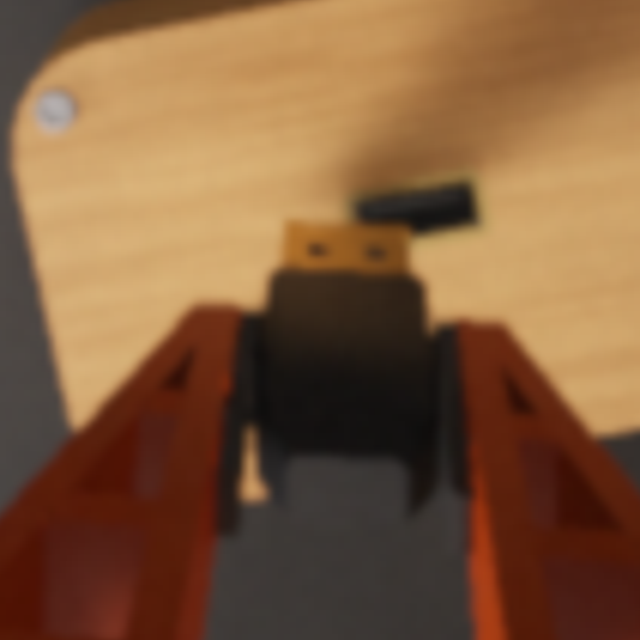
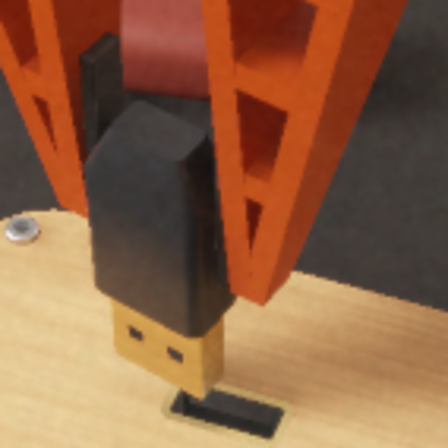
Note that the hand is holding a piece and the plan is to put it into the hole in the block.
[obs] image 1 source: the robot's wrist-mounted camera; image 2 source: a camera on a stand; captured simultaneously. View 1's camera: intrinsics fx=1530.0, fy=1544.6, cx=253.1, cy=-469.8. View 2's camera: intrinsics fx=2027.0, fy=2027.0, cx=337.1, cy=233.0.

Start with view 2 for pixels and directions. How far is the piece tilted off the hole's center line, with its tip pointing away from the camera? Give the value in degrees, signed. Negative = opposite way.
1

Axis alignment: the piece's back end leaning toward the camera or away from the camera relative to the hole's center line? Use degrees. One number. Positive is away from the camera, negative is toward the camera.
-1

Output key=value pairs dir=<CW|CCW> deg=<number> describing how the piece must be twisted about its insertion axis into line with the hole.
dir=CCW deg=14

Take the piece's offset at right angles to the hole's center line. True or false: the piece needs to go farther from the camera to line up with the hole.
False

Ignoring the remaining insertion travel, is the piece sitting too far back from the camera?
Yes.

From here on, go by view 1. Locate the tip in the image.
(345, 245)

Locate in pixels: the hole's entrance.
(416, 213)

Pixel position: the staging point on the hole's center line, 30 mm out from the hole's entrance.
(430, 387)

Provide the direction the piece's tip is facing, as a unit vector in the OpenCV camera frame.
[0.06, -0.03, 1.00]

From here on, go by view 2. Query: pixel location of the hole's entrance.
(227, 410)

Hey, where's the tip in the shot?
(169, 364)

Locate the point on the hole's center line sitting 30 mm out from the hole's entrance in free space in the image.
(225, 221)

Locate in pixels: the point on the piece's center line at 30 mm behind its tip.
(160, 174)

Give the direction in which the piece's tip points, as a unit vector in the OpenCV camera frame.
[-0.03, 0.68, 0.73]

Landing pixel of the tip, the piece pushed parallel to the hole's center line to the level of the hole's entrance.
(170, 390)

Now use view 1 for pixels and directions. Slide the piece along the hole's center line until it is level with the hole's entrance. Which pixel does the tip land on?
(345, 222)
